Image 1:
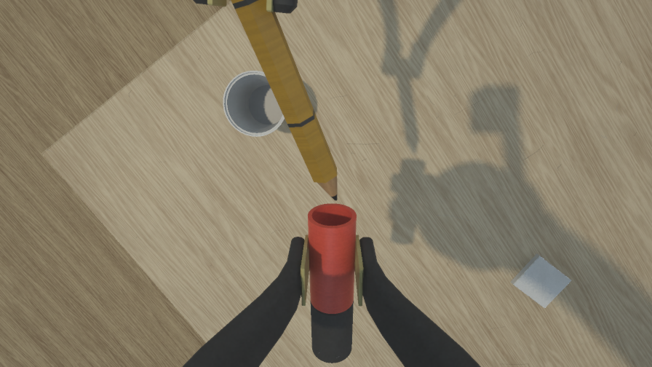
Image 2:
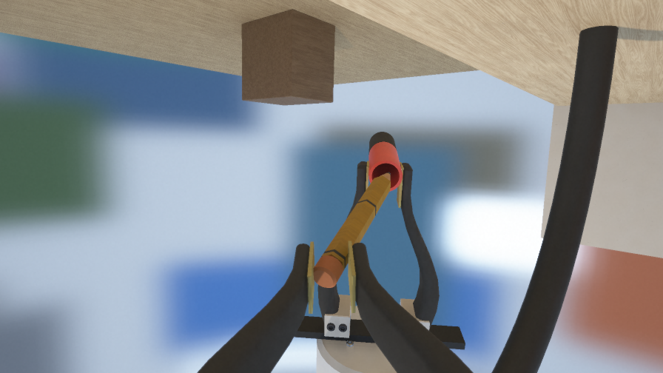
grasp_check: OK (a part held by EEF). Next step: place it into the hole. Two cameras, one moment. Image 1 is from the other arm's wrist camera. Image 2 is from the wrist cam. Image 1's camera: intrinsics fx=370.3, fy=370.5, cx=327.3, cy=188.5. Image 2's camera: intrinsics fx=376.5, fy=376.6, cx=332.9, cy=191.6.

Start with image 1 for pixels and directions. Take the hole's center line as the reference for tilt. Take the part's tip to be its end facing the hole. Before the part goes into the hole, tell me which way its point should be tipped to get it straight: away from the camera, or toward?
Toward
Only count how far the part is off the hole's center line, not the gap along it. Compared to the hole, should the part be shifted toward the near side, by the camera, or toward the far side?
Toward the near side, 4 mm.
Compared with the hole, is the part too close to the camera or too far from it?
Too far
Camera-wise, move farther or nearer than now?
Nearer
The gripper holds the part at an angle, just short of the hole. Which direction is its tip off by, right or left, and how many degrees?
Right, 19 degrees
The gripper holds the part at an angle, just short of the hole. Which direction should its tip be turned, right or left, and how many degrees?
Left, 19 degrees
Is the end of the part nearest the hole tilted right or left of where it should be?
right
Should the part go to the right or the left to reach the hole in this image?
The left
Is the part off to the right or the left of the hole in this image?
The right
